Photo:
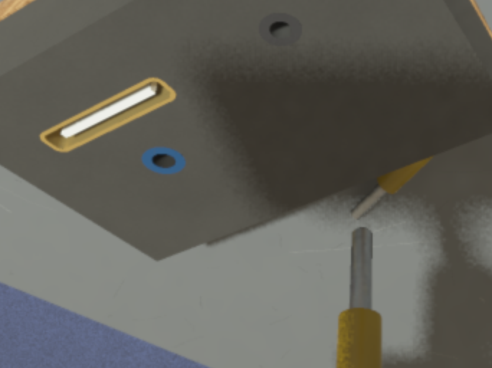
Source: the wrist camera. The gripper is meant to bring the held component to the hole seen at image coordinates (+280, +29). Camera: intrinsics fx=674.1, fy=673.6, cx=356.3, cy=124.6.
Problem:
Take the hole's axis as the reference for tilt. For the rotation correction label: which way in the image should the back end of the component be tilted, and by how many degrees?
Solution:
Right, 4°

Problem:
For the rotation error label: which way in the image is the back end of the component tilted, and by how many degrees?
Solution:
Left, 4°

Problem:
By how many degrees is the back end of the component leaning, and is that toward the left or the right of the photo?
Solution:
4°, toward the left.

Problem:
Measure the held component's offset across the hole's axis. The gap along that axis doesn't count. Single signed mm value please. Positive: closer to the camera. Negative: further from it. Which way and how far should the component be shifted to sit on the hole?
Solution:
20.8

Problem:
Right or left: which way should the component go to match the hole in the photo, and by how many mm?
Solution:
Left, 16.0 mm
